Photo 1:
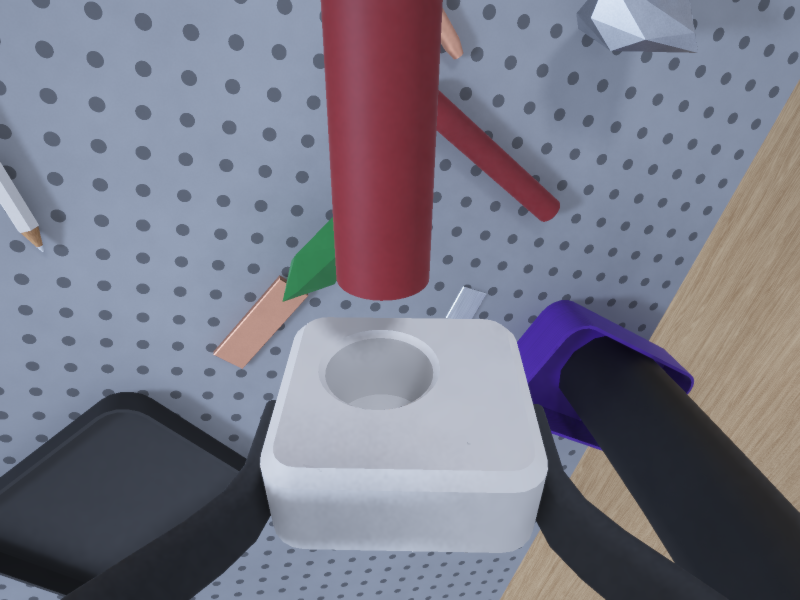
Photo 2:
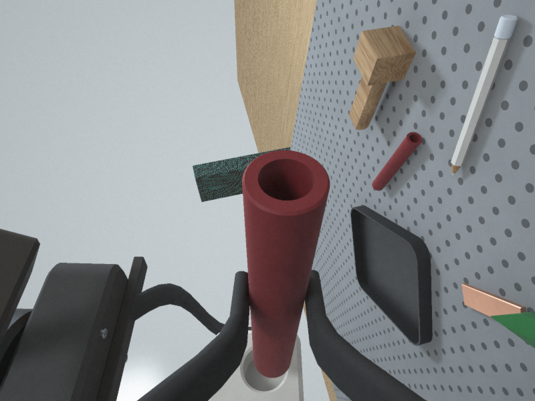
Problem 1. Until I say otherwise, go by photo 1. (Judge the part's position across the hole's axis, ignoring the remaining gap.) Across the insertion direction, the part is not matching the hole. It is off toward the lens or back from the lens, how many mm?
Back from the lens, 4.1 mm.
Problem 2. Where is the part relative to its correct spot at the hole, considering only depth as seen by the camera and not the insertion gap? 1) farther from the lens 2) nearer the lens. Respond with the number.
1
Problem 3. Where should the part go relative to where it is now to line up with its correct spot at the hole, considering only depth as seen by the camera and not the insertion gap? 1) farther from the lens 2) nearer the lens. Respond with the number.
2
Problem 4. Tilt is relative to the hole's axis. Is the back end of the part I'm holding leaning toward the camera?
No.
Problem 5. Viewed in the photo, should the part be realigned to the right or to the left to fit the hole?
Left
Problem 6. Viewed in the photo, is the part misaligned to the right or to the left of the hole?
Right
